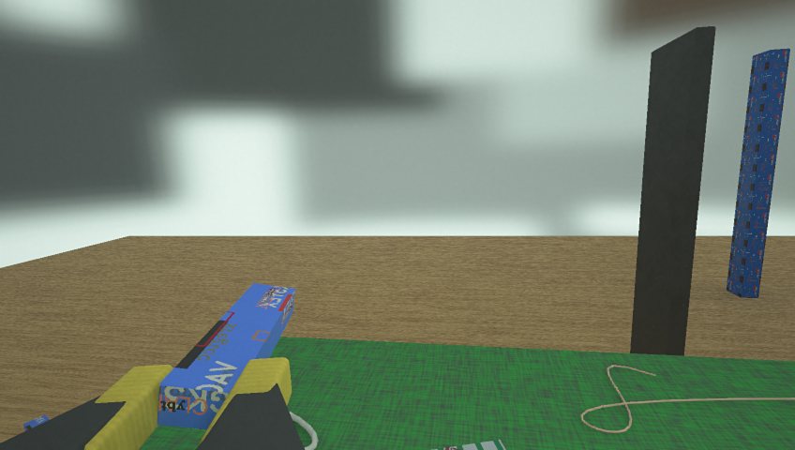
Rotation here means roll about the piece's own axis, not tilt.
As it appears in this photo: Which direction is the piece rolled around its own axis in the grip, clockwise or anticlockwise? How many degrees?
clockwise, 11°
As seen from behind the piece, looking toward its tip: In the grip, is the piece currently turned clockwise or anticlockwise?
clockwise
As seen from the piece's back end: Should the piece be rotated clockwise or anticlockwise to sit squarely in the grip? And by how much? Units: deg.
anticlockwise, 11°
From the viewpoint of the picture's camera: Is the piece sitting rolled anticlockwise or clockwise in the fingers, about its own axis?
clockwise
